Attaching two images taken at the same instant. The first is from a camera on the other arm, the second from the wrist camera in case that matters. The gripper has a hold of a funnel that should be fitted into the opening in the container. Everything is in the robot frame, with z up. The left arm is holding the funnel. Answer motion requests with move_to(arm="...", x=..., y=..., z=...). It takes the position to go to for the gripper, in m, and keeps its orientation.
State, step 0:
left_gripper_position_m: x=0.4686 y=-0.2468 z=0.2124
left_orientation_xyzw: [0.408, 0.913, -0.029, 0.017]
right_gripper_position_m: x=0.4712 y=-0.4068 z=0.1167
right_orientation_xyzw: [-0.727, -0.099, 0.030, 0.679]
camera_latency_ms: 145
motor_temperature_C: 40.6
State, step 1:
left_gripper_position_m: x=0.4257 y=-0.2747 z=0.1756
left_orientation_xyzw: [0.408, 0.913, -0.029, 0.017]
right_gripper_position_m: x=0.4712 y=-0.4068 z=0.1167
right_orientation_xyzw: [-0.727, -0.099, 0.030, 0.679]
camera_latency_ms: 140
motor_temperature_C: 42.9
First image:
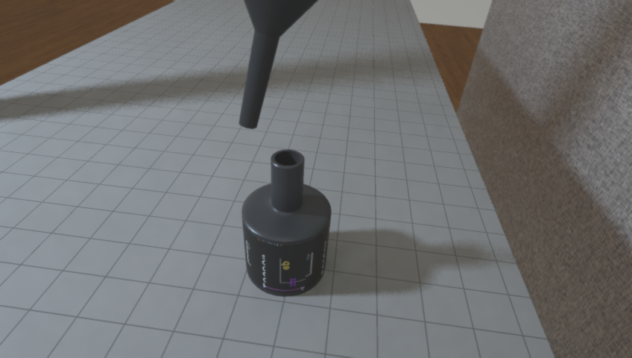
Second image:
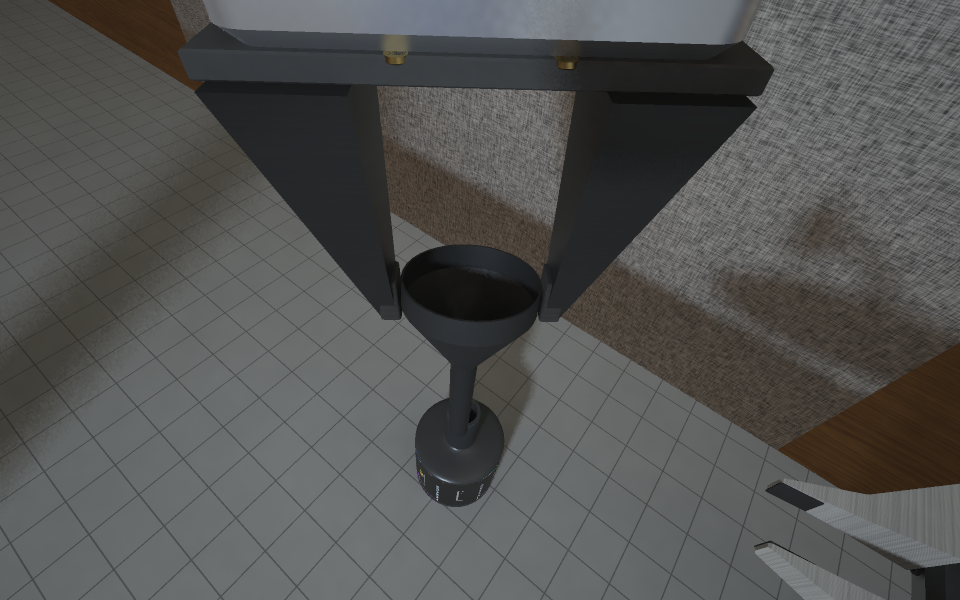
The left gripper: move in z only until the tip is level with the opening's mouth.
move_to(arm="left", x=0.4257, y=-0.2747, z=0.1528)
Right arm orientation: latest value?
[-0.727, -0.099, 0.030, 0.679]
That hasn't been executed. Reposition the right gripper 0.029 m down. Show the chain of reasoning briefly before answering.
Now at x=0.4712 y=-0.4068 z=0.1167
Move by x=0.0000 y=0.0000 z=-0.0290
x: 0.4712 + 0.0000 = 0.4712
y: -0.4068 + 0.0000 = -0.4068
z: 0.1167 - 0.0290 = 0.0877
So: move_to(arm="right", x=0.4712, y=-0.4068, z=0.0877)
